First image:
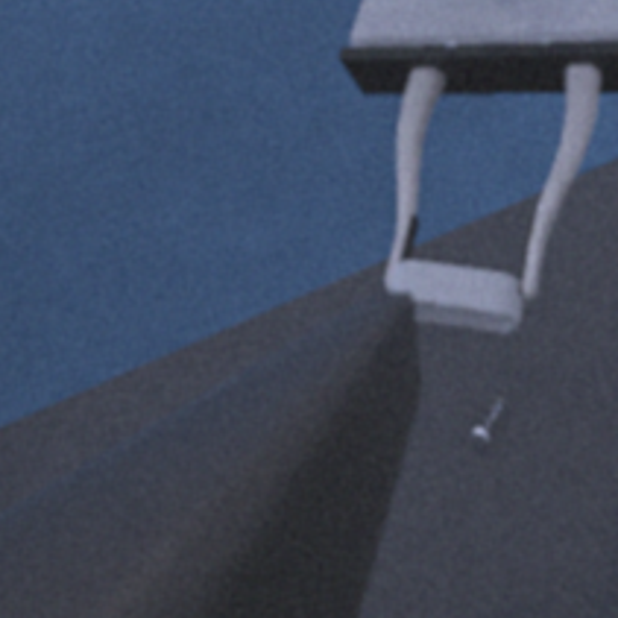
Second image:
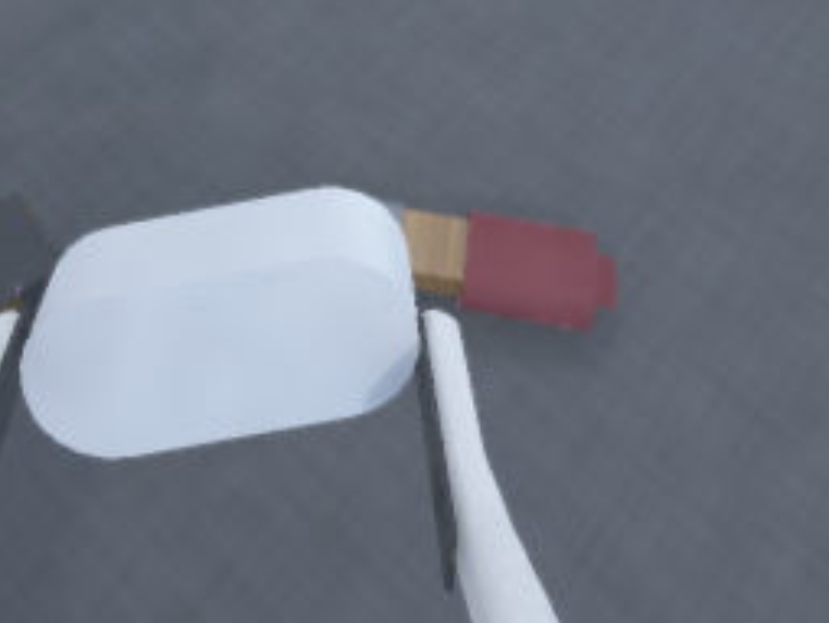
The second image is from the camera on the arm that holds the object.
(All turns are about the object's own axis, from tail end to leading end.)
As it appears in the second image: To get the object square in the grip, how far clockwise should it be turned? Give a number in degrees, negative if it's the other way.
13
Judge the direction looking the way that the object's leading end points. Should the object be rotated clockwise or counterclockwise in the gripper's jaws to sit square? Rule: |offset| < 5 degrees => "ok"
clockwise
